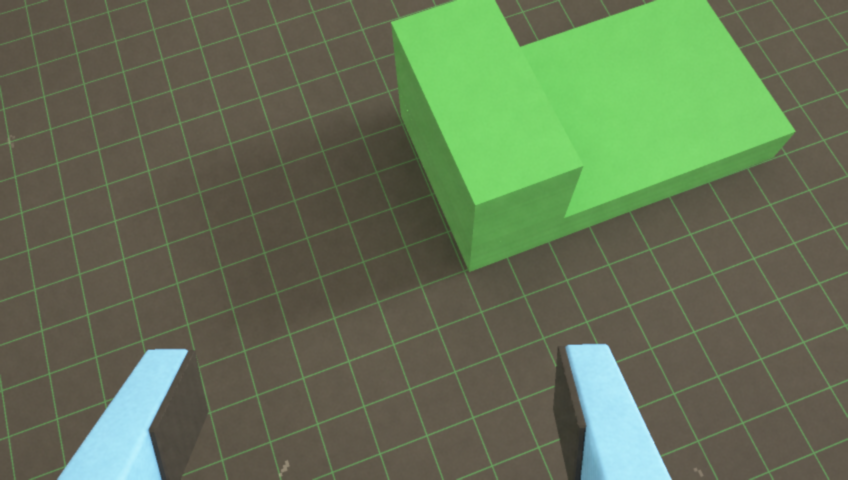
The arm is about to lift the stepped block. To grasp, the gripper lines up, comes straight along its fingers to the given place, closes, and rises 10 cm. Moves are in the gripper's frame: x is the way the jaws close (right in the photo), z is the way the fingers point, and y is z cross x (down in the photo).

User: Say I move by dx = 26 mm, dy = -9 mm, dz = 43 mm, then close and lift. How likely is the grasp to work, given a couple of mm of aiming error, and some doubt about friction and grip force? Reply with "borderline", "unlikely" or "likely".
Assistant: unlikely
